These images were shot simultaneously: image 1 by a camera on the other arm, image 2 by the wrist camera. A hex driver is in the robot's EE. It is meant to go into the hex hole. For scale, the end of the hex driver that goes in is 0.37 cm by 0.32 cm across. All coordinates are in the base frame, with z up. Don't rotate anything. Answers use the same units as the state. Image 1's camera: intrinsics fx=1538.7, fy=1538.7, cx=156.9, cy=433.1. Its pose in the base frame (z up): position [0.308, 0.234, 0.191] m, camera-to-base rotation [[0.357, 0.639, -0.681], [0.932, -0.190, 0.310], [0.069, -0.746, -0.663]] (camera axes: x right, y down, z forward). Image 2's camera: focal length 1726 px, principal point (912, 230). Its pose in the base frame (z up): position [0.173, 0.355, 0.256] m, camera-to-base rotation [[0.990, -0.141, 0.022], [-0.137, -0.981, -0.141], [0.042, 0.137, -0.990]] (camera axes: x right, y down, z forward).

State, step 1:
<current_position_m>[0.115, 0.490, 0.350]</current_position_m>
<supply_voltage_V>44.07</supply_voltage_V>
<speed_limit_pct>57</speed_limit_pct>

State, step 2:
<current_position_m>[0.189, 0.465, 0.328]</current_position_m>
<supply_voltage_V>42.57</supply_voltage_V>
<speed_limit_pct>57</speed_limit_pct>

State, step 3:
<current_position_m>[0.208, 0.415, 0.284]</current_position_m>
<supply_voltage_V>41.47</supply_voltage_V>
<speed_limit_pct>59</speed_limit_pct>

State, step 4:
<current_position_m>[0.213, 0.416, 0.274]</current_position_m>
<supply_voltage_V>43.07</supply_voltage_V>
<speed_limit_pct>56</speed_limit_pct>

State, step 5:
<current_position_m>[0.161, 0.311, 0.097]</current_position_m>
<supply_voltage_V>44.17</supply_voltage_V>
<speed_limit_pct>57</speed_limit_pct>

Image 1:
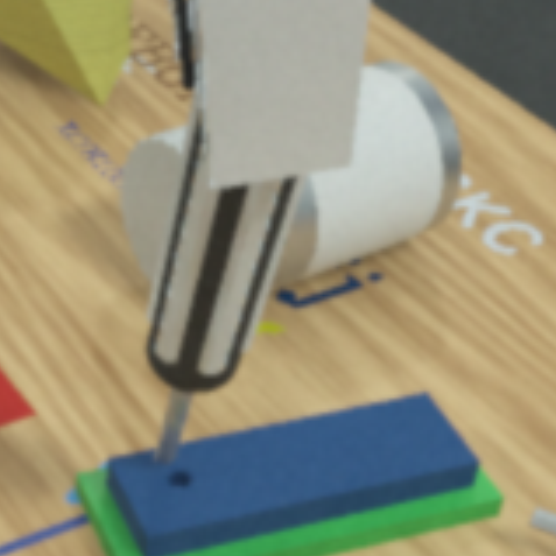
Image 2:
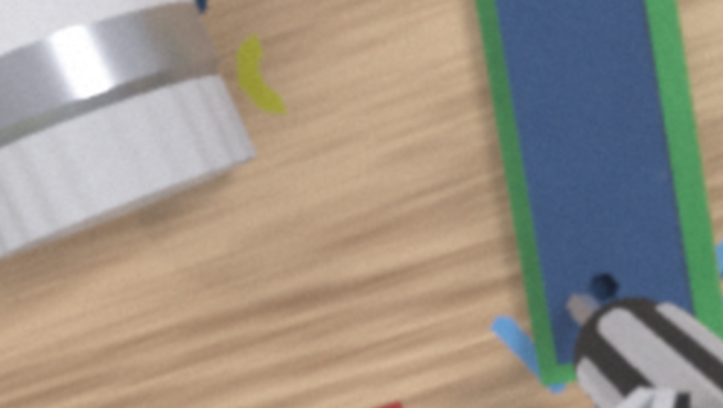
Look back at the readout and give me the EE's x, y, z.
[0.161, 0.311, 0.097]
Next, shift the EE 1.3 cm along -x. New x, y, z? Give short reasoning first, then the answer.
Now at [0.161, 0.311, 0.097]
Move by [-0.013, 0.000, 0.000]
x: 0.161 - 0.013 = 0.148
y: 0.311 + 0.000 = 0.311
z: 0.097 + 0.000 = 0.097
Answer: [0.148, 0.311, 0.097]
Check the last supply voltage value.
44.17 V
